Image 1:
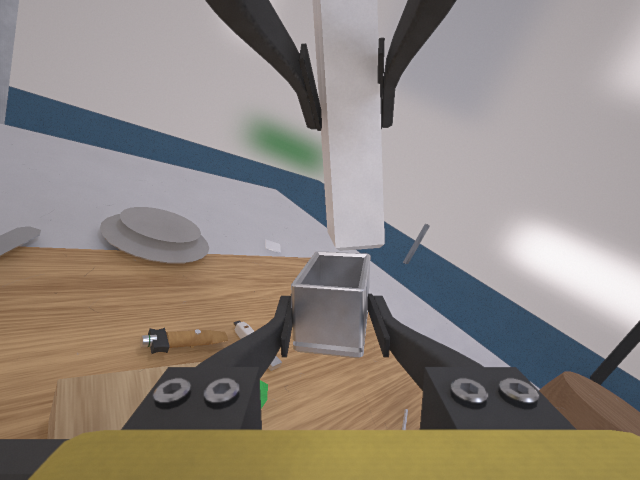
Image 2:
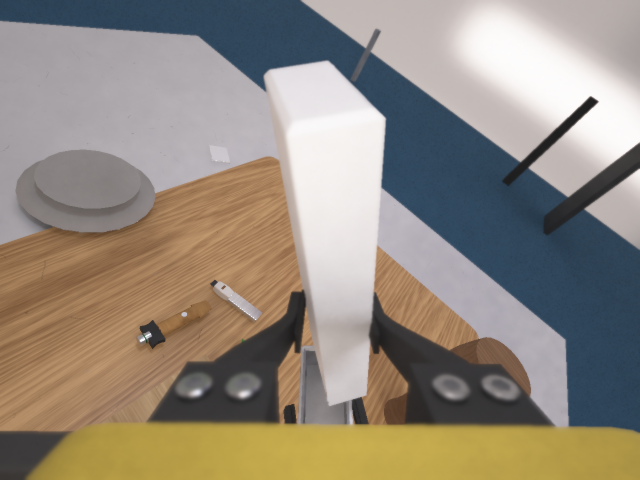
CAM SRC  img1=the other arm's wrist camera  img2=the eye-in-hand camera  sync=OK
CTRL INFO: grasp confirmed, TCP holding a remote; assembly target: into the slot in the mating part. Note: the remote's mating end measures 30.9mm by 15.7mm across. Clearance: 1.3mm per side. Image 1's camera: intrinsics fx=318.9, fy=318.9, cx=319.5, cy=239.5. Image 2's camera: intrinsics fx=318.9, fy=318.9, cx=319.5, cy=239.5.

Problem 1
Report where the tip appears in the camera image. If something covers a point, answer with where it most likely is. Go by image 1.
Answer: [352, 241]
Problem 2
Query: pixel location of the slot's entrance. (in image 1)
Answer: [335, 267]
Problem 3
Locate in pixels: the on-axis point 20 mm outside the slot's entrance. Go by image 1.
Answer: [336, 211]
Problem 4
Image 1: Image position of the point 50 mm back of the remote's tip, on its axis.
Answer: [345, 94]
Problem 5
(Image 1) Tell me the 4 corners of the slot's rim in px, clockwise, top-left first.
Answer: [319, 252], [364, 254], [358, 286], [299, 282]
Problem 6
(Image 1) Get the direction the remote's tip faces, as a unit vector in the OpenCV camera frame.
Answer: [0.07, 0.98, 0.19]
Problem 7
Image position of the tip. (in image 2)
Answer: [337, 365]
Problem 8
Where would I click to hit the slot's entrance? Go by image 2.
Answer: [325, 386]
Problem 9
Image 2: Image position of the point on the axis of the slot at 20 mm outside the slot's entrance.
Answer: [325, 368]
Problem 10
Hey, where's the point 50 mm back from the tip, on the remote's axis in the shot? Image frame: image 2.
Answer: [331, 298]
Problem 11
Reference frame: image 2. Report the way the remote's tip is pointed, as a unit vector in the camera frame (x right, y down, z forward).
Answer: [0.07, 0.72, 0.69]
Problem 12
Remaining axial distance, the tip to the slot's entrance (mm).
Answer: 8.4 mm
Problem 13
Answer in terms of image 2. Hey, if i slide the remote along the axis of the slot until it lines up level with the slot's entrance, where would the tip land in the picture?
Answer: [336, 373]
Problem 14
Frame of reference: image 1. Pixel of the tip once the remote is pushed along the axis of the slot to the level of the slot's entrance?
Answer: [352, 262]
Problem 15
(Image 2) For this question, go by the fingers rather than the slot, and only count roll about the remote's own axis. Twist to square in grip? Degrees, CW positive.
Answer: +14°
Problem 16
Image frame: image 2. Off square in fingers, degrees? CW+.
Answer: -14°
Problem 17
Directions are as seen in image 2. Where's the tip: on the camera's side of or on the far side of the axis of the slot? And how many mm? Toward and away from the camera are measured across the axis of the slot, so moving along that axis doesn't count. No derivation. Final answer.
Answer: Far side, 6.2 mm
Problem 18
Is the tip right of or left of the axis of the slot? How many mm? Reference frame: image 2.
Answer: Right, 4.8 mm
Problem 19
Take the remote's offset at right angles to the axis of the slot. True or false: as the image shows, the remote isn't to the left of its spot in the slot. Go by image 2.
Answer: True
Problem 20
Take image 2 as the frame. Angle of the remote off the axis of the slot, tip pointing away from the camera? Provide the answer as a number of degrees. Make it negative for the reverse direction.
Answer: -2
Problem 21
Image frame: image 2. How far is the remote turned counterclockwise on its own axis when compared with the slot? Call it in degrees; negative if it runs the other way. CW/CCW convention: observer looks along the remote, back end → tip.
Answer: +14
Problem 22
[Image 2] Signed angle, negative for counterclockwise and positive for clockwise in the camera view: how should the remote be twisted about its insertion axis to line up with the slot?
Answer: 14°
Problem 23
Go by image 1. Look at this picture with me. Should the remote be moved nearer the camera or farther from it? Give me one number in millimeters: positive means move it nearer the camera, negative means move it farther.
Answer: +5.2 mm
